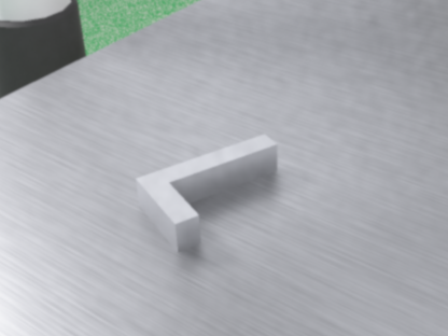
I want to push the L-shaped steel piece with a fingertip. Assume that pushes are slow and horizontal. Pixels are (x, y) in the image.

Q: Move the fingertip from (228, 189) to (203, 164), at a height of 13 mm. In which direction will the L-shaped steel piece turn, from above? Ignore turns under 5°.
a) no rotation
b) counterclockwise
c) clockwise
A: b
